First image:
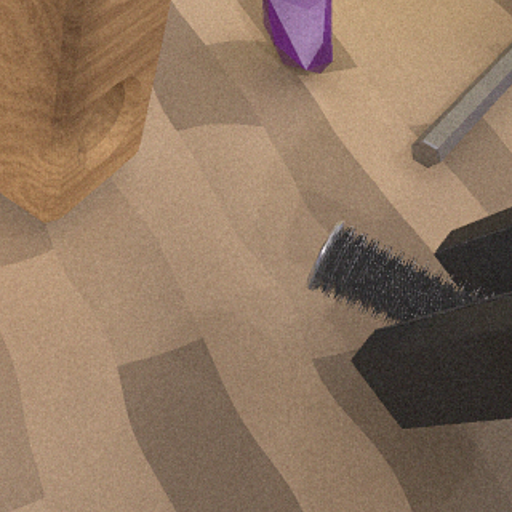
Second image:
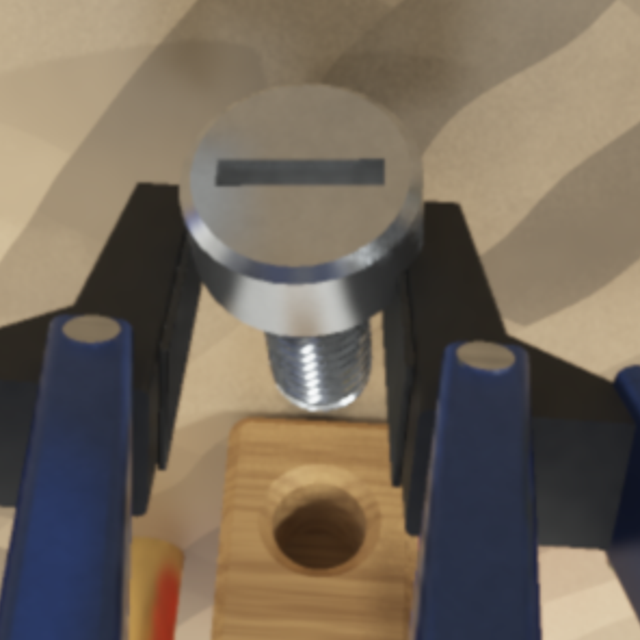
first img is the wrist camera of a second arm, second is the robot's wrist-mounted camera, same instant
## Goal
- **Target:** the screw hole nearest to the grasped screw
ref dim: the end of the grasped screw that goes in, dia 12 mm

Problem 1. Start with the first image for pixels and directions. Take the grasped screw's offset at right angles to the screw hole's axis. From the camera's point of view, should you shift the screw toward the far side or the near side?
The near side
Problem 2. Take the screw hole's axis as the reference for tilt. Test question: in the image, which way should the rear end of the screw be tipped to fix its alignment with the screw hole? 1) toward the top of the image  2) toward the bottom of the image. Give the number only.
2
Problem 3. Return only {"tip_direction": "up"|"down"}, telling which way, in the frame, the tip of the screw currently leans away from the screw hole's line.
{"tip_direction": "down"}
